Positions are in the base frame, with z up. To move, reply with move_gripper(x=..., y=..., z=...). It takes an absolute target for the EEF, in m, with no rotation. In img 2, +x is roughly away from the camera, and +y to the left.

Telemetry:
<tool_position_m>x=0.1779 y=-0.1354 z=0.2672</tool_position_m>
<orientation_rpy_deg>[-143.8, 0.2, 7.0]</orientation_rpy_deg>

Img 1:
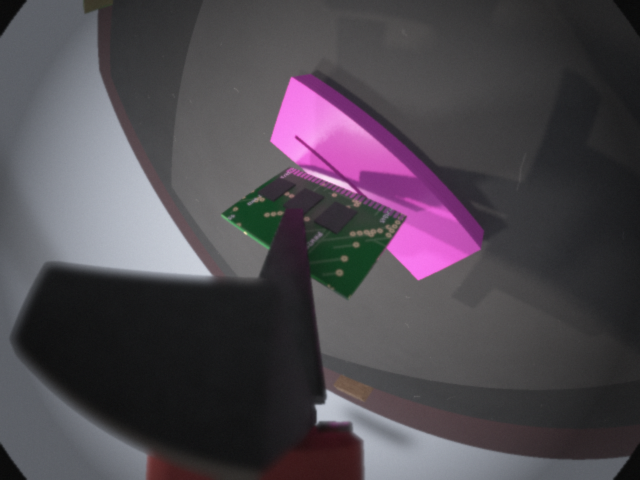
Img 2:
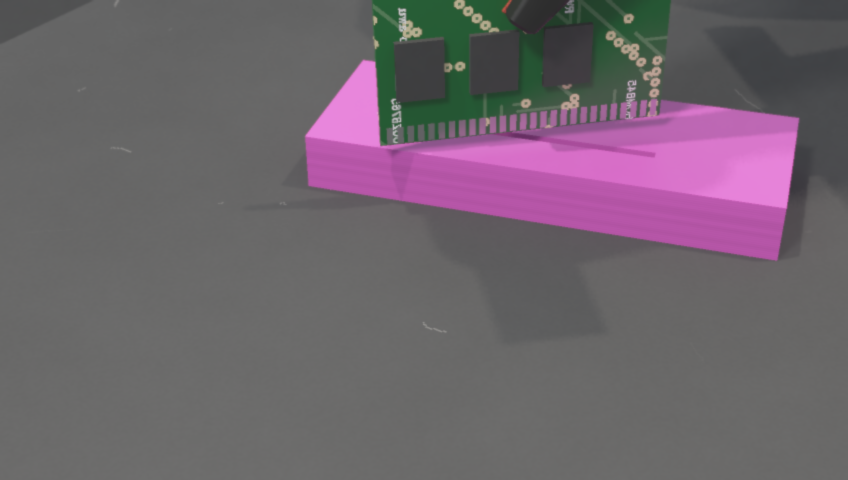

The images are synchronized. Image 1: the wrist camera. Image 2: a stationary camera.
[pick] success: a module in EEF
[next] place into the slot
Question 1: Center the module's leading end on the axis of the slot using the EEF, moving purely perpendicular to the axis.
move_gripper(x=0.1805, y=-0.1344, z=0.2672)
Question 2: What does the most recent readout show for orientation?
[-143.8, 0.2, 7.0]
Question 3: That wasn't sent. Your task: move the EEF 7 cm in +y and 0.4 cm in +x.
move_gripper(x=0.1819, y=-0.0654, z=0.2672)
